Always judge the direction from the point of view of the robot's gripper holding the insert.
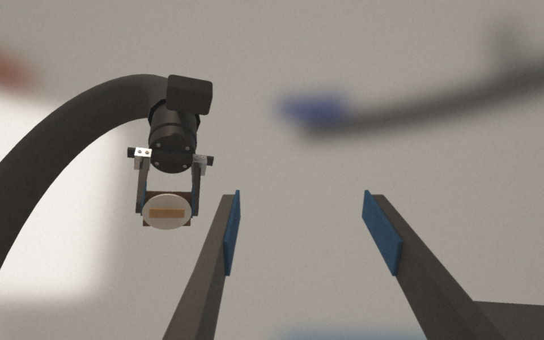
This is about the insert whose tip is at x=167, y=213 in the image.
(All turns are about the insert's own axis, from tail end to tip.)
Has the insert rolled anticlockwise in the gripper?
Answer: No
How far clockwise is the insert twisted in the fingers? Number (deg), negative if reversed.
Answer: 3
